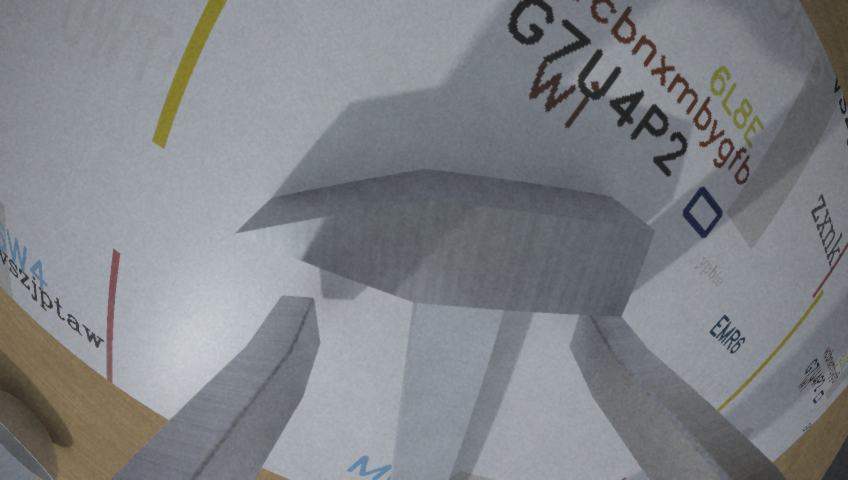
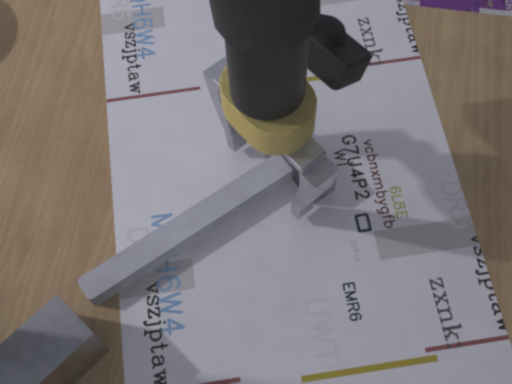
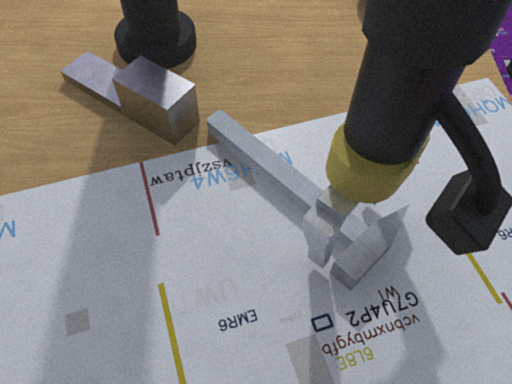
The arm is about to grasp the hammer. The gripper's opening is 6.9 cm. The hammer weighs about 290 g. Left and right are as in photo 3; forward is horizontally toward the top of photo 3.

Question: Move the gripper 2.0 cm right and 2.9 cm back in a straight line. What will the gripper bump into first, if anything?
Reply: The hammer
